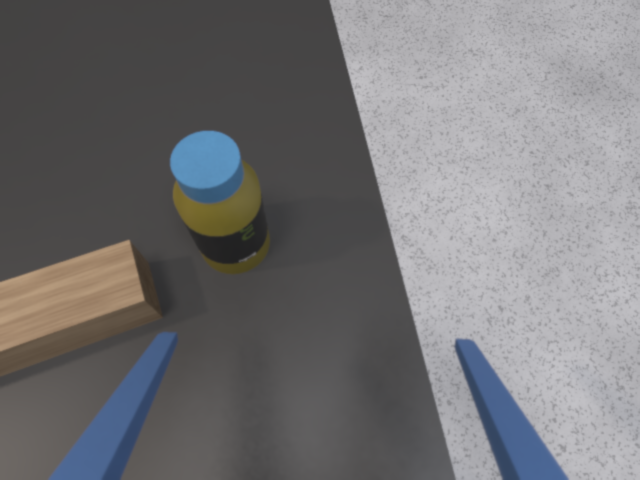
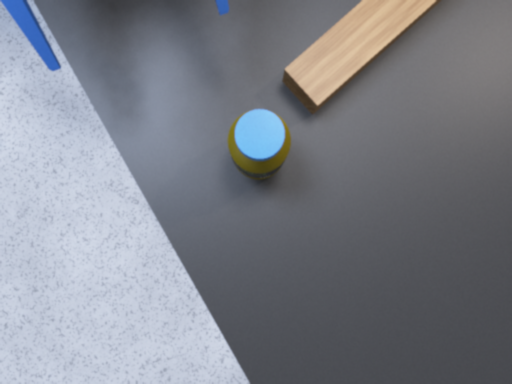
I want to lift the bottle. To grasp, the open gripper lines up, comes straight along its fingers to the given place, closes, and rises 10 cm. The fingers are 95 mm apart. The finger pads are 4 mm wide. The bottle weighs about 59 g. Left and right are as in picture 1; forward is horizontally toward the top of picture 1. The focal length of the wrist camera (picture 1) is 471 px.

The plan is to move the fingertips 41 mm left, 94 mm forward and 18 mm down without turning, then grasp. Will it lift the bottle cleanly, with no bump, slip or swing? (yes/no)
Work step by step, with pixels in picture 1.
Open fingertips: [123, 141] and [330, 146]
Their height above the table: 62 mm
Way in: clear.
The fingers overlap it by 32 mm from their tips.
Width at the pads: 27 mm
Once gripped, the pads press on it head-on.
Weight: about 59 g
Center of mass: [224, 210]
The pads can hold that.
Answer: yes

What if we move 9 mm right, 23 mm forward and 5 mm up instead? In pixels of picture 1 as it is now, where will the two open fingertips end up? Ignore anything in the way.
[208, 268] and [476, 274]

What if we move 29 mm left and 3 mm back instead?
[91, 344] and [371, 351]

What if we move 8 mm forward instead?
[180, 314] and [452, 320]
